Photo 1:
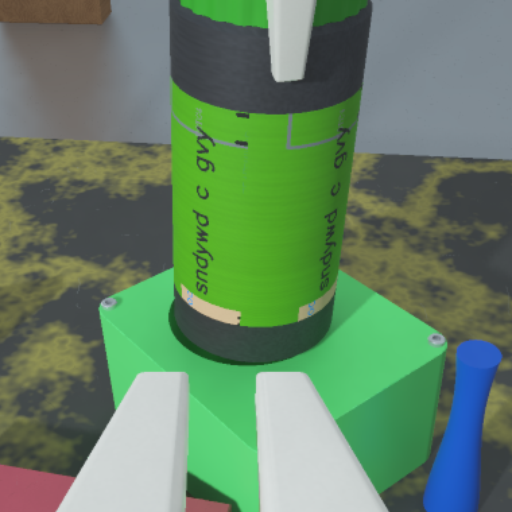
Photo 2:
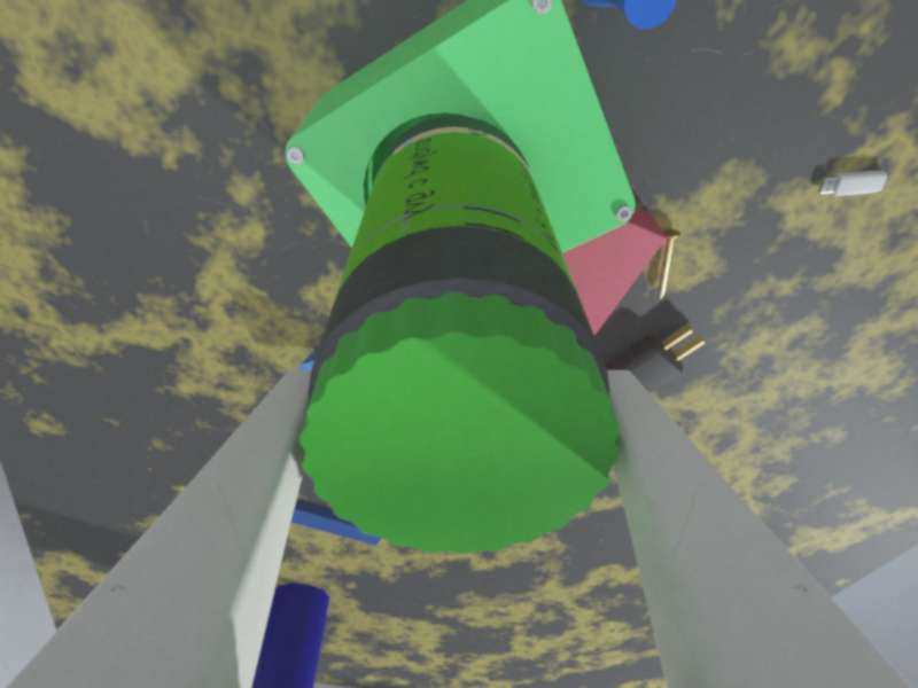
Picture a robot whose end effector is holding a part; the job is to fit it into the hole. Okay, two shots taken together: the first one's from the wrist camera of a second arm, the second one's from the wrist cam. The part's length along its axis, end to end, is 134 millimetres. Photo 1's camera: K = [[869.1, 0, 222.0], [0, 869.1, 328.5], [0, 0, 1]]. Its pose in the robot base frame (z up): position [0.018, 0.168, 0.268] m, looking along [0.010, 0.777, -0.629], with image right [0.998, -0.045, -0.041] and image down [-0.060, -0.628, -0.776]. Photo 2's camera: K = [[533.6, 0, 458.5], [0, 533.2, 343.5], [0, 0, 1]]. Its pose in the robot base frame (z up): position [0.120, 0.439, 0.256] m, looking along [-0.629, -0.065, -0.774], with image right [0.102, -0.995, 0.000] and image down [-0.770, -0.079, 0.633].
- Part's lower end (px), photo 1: [252, 313]
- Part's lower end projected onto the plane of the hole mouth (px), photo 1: [252, 317]
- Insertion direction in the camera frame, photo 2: [0.00, -0.63, 0.77]
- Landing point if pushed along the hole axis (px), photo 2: [454, 195]
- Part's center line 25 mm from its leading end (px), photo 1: [255, 260]
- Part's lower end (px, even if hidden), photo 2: [454, 197]
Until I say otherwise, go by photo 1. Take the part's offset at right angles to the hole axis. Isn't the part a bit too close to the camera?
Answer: Yes
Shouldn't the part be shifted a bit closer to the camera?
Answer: No
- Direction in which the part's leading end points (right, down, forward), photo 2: [-0.02, -0.58, 0.81]
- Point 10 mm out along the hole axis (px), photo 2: [444, 208]
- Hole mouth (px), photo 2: [444, 197]
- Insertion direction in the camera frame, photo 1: [0.04, 0.78, 0.63]
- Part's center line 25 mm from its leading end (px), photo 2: [454, 223]
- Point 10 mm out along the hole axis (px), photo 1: [248, 291]
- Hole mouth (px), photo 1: [249, 312]
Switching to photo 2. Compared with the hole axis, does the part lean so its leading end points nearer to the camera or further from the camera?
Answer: Further
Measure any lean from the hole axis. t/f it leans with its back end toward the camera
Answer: true
